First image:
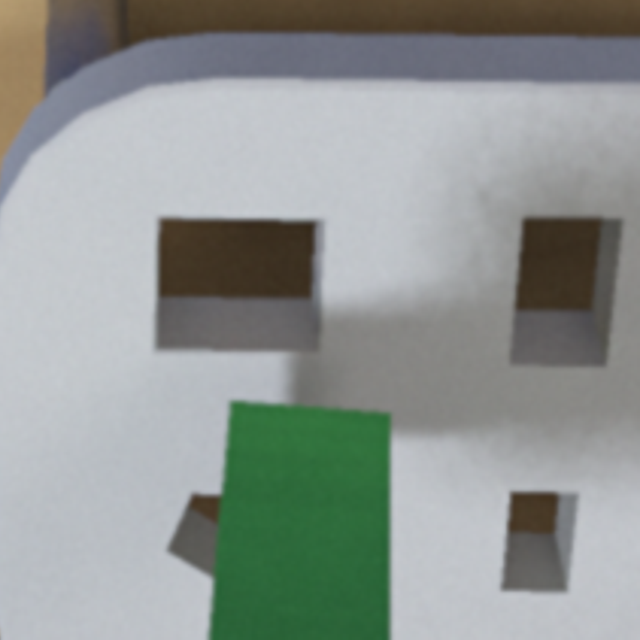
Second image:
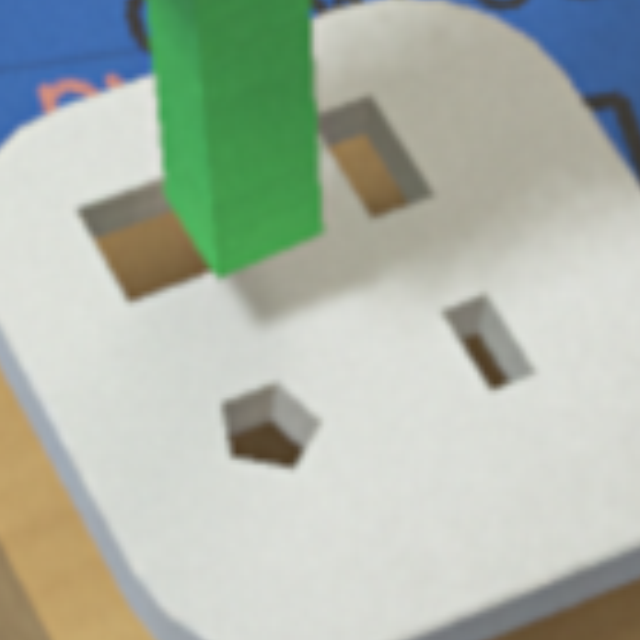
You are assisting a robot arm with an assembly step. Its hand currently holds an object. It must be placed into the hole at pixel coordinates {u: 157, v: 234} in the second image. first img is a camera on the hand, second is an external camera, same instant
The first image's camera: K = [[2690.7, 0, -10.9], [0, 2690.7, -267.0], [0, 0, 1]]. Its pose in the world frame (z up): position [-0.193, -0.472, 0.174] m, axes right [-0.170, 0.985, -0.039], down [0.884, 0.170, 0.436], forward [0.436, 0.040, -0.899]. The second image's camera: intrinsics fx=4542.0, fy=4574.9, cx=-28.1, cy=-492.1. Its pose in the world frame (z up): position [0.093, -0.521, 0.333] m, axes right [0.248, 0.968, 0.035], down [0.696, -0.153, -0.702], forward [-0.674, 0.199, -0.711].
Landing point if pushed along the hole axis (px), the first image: (297, 374)
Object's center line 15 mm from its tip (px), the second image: (234, 89)
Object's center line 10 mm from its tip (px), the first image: (301, 585)

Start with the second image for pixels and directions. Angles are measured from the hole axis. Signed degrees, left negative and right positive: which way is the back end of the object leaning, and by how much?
-7°

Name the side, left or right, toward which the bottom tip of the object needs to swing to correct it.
left
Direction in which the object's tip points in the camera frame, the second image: [0.09, 0.72, 0.69]
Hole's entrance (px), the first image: (239, 287)
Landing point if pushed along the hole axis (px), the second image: (235, 281)
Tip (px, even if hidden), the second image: (244, 218)
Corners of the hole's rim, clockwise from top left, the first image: (158, 219), (325, 221), (318, 354), (155, 351)

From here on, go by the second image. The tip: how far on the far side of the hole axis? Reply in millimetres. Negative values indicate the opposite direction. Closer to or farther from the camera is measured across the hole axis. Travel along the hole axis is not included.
-3
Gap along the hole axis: 8 mm
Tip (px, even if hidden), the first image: (306, 468)
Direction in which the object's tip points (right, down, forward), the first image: [0.14, -0.36, 0.92]

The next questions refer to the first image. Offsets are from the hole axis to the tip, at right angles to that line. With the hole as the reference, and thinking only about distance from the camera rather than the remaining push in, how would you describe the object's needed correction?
Closer to the camera

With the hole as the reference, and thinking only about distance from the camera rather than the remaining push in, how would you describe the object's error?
Further from the camera than the target
